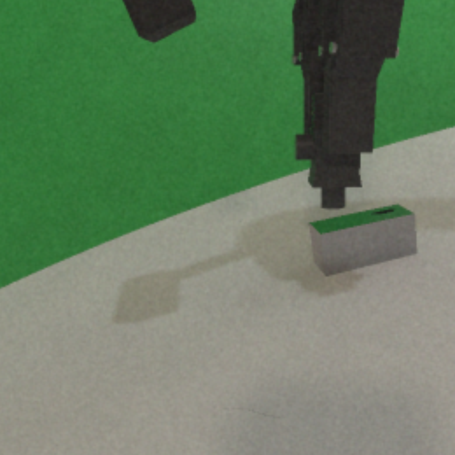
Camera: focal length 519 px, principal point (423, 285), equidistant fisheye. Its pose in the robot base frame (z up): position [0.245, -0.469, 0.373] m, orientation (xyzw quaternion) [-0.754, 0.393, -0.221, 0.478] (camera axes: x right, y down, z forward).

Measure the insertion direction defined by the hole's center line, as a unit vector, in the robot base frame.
[0.00, 0.00, -1.00]
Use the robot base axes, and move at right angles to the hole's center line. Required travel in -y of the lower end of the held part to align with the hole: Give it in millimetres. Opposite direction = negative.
3.5
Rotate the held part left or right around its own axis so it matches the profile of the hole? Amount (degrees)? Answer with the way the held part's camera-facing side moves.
Unclear from this view: probably between 11 degrees left and 21 degrees right. A closer look or another angle would help.
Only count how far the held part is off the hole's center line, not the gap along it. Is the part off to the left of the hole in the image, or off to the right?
It's off to the left.
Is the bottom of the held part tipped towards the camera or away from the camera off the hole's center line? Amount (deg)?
5 degrees towards
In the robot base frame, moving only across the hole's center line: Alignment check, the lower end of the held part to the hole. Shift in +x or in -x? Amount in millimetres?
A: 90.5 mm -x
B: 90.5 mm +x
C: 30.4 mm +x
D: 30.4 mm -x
C
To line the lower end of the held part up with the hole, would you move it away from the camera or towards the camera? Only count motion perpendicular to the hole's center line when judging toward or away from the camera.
Away
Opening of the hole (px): (383, 212)
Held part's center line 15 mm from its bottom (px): (334, 176)
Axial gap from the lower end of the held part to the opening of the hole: 10.5 mm
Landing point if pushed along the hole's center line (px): (336, 229)
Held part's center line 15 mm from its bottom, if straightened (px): (330, 176)
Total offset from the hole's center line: 30.6 mm
